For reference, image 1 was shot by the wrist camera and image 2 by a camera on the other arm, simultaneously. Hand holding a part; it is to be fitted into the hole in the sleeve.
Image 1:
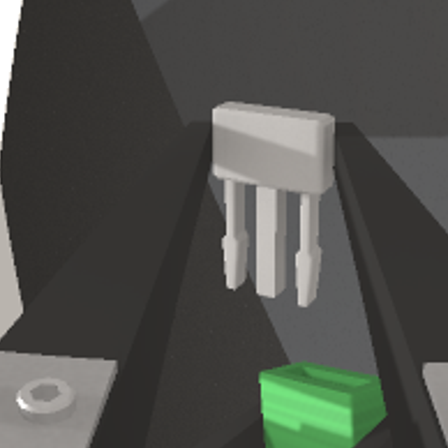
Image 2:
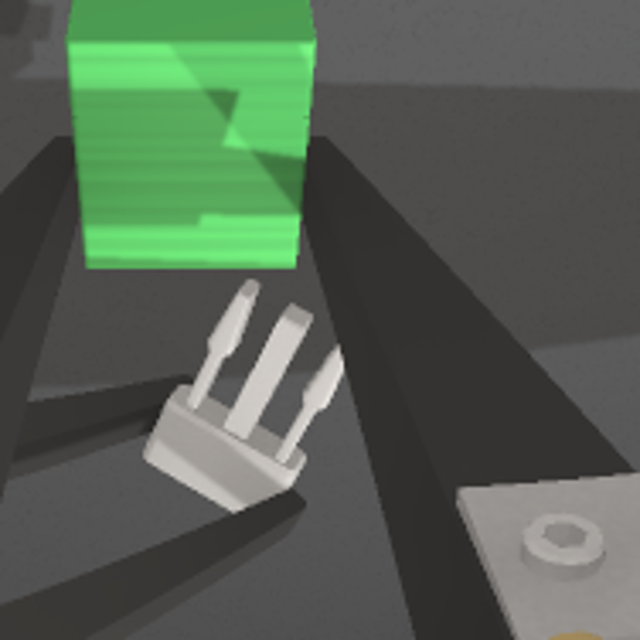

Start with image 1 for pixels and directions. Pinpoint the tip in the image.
(270, 292)

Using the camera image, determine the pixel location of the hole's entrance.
(324, 376)

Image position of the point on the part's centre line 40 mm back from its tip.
(272, 138)

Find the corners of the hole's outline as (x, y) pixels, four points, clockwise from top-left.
(280, 371), (301, 365), (373, 381), (351, 387)

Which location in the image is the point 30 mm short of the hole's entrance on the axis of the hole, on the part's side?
(316, 249)

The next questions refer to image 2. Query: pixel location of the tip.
(298, 315)

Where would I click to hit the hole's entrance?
(190, 239)

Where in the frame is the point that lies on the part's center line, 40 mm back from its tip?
(219, 463)

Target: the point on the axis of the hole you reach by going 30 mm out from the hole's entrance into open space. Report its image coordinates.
(190, 356)

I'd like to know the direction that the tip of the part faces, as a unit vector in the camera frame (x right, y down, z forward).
[0.33, -0.83, -0.45]

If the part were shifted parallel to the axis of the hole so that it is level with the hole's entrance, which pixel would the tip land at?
(306, 239)

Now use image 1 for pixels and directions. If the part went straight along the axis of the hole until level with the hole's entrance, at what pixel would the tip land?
(276, 365)

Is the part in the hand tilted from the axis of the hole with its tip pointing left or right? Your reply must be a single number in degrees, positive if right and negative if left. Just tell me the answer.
-5

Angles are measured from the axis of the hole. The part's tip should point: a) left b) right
b

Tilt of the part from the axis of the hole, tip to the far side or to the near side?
far side

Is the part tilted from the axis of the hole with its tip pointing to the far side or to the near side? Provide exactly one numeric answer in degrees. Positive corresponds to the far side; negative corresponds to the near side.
21

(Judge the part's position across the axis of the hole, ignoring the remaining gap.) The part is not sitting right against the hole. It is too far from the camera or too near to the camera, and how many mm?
Too far from the camera, by 14.9 mm.

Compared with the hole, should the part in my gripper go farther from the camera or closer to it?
It should go closer to the camera.

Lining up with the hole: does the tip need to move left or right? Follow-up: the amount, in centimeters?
right, 1.16 cm

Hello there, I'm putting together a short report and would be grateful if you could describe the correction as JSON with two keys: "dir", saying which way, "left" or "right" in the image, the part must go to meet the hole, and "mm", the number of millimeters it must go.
{"dir": "right", "mm": 11.6}

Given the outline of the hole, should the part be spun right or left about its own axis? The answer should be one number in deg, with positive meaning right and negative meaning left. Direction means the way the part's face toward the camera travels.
-27

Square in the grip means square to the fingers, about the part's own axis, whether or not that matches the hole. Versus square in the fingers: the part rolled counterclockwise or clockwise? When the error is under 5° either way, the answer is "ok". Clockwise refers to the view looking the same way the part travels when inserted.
clockwise
